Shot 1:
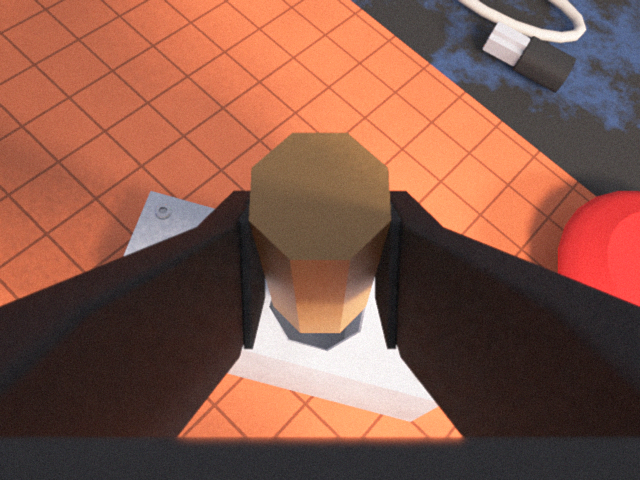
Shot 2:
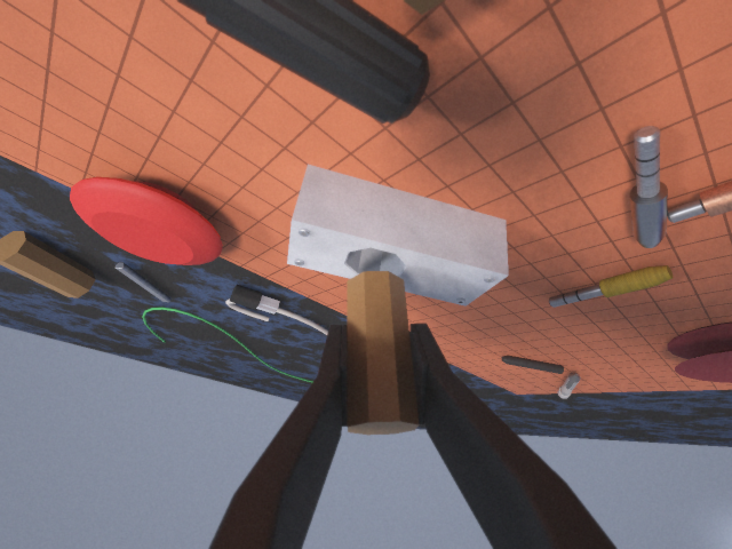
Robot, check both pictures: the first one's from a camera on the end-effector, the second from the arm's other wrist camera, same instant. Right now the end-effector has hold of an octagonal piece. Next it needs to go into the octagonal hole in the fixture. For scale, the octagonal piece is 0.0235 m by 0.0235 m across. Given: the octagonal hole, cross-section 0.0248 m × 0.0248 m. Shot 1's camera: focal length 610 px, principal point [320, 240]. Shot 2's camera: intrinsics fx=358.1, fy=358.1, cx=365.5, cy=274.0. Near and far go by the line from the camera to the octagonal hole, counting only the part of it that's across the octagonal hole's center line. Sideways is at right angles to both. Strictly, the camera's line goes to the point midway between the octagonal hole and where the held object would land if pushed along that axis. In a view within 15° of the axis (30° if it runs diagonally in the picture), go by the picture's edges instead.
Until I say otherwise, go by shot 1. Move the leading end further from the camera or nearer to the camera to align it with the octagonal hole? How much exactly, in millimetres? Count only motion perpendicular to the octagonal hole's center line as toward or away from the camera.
further, 0.7 mm
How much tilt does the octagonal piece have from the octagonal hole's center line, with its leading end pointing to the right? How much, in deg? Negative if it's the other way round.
7
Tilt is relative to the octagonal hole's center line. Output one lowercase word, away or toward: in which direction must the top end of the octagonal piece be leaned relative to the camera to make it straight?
away
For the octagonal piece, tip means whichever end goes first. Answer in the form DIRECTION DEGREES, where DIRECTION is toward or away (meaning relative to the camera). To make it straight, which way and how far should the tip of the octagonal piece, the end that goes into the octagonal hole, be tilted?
toward 9
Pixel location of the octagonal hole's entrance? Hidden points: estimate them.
[318, 300]
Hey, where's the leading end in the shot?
[319, 287]
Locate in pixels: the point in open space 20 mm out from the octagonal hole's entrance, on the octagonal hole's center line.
[332, 272]
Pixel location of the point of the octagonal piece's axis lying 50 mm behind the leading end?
[319, 208]
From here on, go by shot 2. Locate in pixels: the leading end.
[375, 286]
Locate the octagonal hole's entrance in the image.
[375, 265]
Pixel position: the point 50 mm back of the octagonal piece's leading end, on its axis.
[381, 409]
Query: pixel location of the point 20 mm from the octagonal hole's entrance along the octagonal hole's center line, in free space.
[368, 307]
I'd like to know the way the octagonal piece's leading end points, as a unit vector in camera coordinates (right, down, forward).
[-0.03, -0.84, 0.54]
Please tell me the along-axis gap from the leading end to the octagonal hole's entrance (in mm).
10.3 mm
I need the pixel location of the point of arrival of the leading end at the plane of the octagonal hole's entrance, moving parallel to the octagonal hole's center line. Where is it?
[378, 265]
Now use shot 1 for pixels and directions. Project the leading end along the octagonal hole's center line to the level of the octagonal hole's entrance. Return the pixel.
[313, 301]
